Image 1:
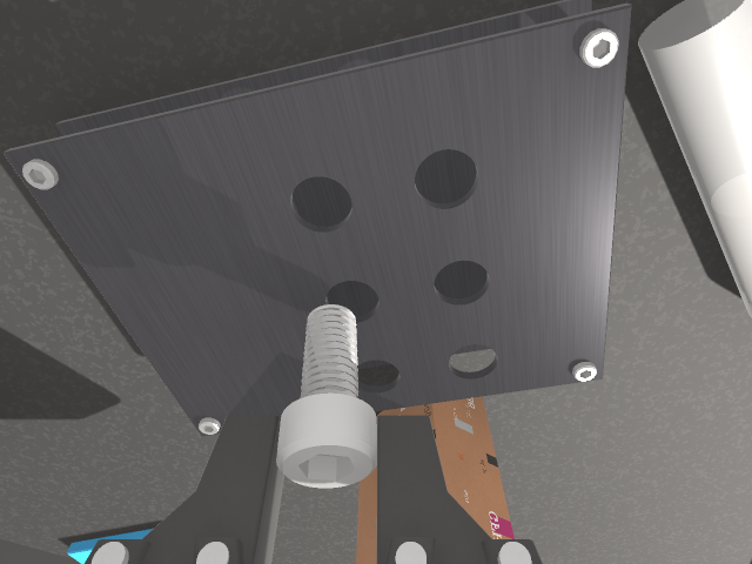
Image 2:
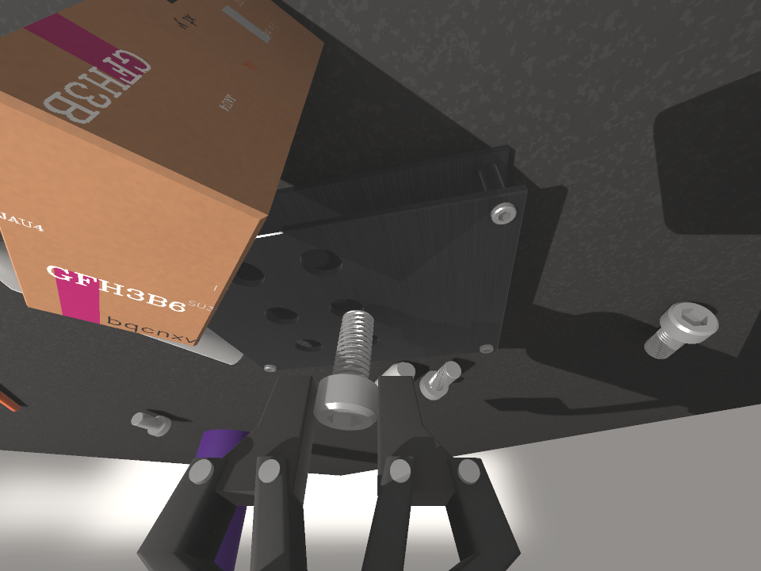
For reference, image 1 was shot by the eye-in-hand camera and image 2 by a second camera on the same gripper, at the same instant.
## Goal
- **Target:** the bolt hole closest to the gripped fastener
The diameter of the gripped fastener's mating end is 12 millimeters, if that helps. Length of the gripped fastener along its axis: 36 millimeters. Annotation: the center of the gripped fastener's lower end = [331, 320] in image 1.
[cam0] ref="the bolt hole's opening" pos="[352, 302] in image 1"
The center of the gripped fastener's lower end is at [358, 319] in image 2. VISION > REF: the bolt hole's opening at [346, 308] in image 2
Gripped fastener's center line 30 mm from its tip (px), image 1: [328, 435]
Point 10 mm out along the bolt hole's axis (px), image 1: [350, 329]
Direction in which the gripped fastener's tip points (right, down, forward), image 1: [-0.06, -0.67, 0.74]
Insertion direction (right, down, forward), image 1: [0.00, -0.58, 0.82]
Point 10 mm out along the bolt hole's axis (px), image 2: [345, 331]
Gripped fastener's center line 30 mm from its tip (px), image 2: [347, 398]
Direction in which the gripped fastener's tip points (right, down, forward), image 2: [0.06, -0.72, 0.69]
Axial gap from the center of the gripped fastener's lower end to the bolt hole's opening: 5.4 mm
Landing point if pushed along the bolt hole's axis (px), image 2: [358, 306]
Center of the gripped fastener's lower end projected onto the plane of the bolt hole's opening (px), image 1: [333, 306]

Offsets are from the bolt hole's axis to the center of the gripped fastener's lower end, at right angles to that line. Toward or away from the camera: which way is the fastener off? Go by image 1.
Away from the camera

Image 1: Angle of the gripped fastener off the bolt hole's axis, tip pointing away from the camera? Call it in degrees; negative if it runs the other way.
-6.3

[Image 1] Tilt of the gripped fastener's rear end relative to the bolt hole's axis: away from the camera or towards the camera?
Away

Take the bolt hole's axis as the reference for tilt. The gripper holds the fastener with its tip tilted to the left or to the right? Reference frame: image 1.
The tip is tilted to the left.

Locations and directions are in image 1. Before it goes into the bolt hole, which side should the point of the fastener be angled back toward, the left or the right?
It should be angled back toward the right.

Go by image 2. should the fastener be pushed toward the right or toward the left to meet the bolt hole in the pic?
toward the left
